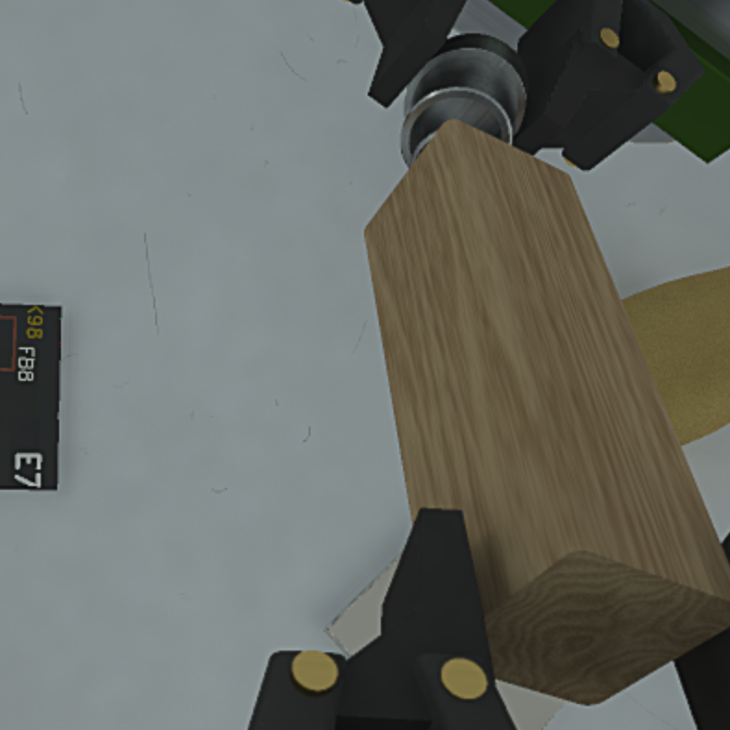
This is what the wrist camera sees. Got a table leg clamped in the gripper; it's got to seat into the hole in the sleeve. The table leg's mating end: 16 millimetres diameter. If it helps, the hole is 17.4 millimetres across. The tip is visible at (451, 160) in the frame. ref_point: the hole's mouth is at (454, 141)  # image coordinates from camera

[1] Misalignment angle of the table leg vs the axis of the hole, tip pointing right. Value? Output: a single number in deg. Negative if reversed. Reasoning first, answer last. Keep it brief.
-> Tip at (451, 160)
50 mm back along its center line: (501, 339)
If it were straight, that would be at (414, 306)
The difference has a component of 93.5 px right
At about 6.67 px/mm, that's 93.5 / 6.67 = 14.0 mm
Its rear end leans asin(14.0 / 50) = 16° that way, so its tip points left
So: -16
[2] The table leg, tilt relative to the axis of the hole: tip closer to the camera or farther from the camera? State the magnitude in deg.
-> closer, 5°
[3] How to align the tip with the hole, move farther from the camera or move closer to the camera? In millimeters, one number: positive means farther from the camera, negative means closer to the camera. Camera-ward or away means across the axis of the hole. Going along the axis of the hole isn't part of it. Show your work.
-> Tip at (451, 160), hole at (454, 141)
Gap along the axis ≈ 7.9 mm
Pushed straight in, it lands at (456, 142)
Its miss has a component of 0.6 px farther from the camera
Scale that way ≈ 5.0 px/mm
Offset = 0.6 / 5.0 = 0.1 mm
So: -0.1
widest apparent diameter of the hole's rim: 94 px
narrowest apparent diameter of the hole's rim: 85 px
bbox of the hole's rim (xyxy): [408, 97, 501, 183]
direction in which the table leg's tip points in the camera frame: [0.03, -0.75, 0.66]
